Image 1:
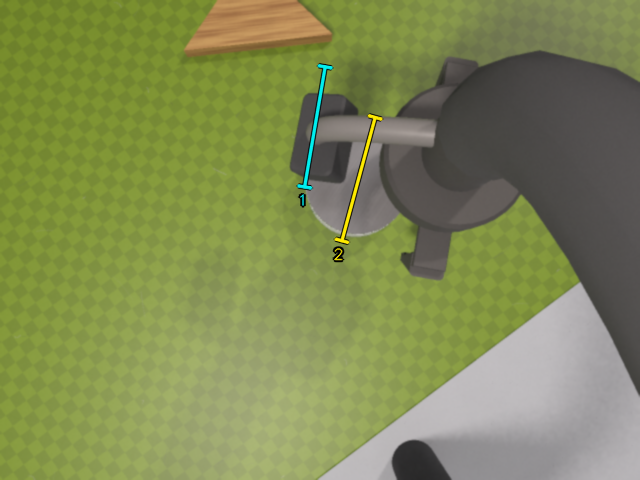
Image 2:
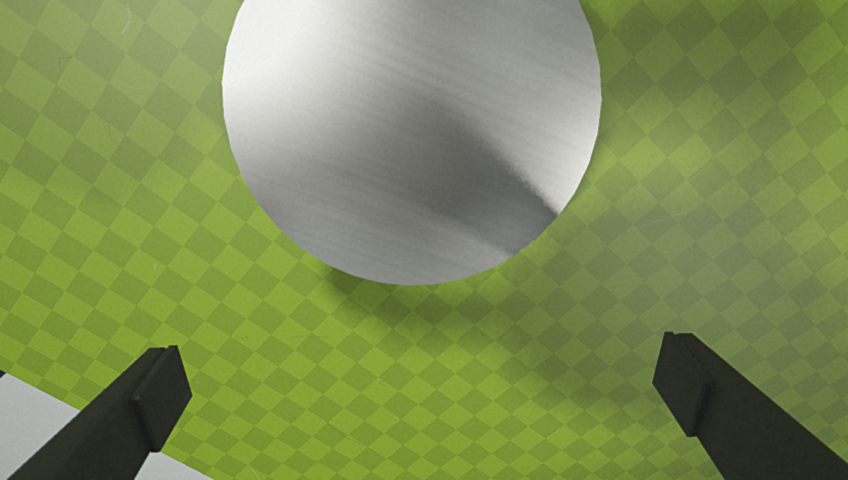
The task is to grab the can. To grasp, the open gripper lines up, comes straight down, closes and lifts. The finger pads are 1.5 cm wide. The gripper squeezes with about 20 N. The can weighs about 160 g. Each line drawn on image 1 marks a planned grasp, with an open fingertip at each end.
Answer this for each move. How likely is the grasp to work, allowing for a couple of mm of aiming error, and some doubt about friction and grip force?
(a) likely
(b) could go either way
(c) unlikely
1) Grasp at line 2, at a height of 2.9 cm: a
